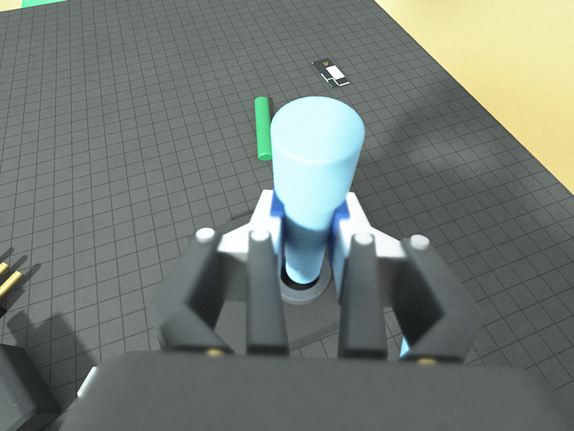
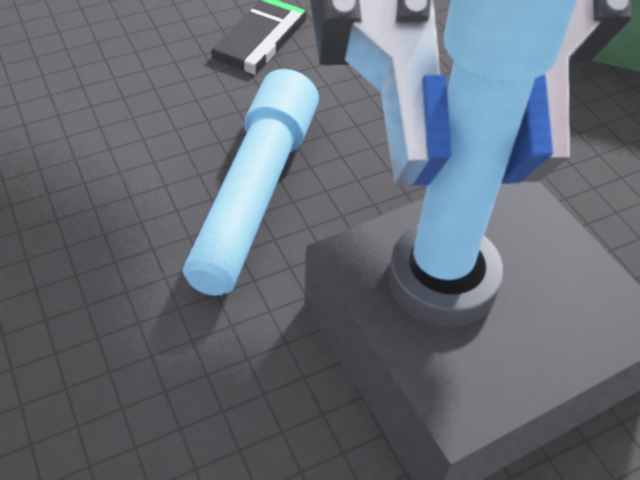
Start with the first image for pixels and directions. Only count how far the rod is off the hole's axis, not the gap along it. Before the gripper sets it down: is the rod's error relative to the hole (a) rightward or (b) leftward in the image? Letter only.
a

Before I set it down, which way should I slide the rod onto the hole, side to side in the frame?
Left

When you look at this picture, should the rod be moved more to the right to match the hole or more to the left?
left
